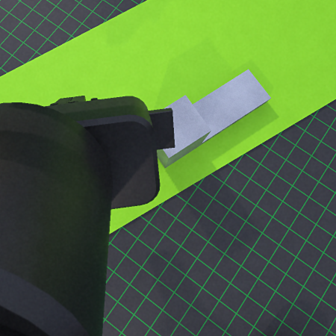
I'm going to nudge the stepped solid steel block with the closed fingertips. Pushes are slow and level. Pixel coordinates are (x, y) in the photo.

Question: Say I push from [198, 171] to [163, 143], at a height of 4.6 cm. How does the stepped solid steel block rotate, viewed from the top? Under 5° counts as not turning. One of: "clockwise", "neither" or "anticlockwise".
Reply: clockwise

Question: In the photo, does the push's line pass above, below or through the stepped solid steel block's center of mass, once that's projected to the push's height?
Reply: Below it

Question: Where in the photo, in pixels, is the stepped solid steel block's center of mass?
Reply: [189, 126]
